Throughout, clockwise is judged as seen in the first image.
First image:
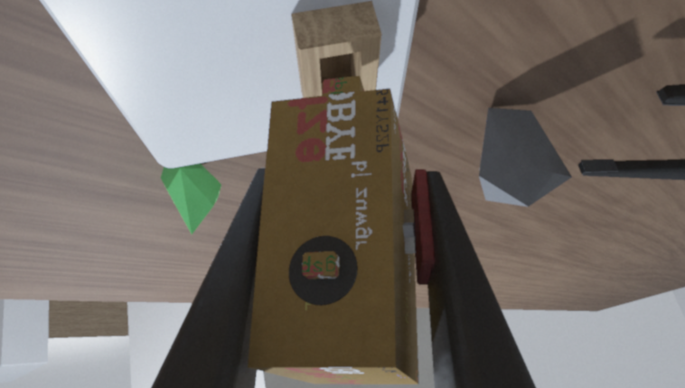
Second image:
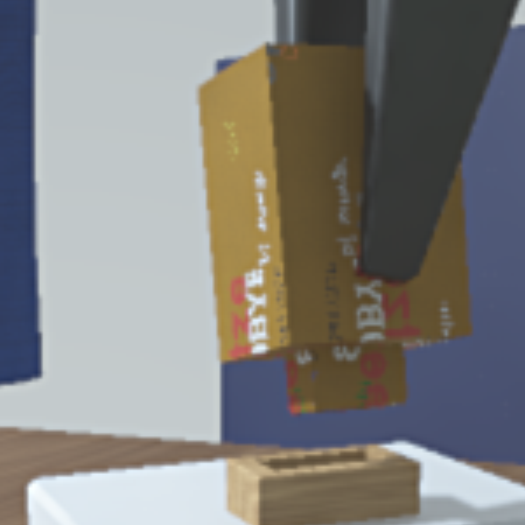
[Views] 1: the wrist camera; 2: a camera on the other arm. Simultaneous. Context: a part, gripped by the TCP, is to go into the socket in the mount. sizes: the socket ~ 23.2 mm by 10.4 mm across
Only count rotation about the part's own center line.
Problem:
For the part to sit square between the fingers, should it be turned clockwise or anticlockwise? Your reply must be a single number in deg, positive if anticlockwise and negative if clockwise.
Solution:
-12.5
